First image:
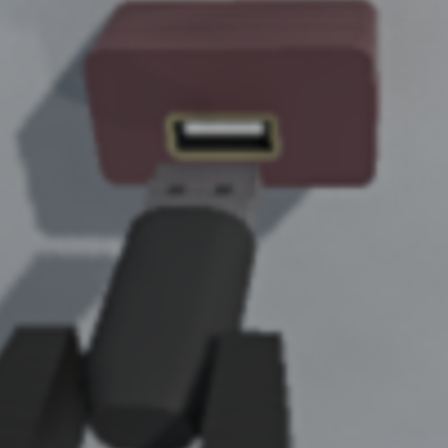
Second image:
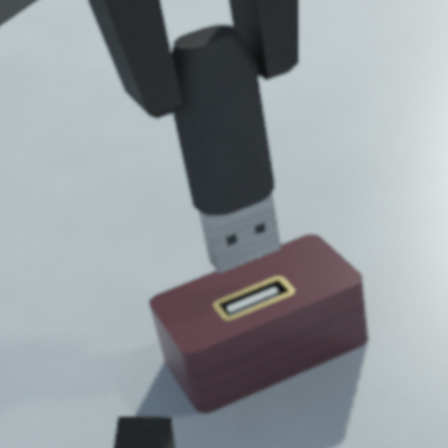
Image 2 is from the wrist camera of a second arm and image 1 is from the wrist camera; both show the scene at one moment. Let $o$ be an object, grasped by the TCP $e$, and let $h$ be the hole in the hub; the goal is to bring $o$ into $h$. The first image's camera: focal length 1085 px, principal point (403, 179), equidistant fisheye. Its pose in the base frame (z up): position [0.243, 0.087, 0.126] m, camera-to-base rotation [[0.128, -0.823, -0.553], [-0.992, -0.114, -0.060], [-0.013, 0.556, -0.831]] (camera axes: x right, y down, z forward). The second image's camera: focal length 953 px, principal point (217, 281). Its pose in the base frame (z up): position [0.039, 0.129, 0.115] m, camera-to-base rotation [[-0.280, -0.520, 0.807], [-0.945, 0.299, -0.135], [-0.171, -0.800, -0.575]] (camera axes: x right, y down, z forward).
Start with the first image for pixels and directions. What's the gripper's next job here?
It's lined up and straight, so push it straight in.
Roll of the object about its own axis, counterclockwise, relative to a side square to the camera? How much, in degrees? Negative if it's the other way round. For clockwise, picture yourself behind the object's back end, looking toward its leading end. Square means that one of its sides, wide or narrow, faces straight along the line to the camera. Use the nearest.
19
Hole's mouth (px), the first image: (222, 136)
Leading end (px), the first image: (209, 178)
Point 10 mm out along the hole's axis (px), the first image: (209, 182)
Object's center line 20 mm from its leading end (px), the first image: (179, 288)
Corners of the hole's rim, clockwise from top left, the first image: (172, 120), (270, 119), (273, 153), (176, 152)
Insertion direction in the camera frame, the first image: [0.01, -0.56, 0.83]
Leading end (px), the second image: (245, 256)
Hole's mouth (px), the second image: (253, 297)
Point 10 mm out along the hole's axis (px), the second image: (245, 251)
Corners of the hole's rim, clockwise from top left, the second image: (217, 304), (278, 279), (290, 291), (228, 317)
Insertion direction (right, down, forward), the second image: [0.17, 0.80, 0.58]
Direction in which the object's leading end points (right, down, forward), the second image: [0.17, 0.80, 0.58]
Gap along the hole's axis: 9.2 mm
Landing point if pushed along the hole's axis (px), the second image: (253, 298)
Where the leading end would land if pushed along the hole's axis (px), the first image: (221, 136)
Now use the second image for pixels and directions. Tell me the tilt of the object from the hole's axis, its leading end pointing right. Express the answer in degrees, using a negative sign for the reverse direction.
0
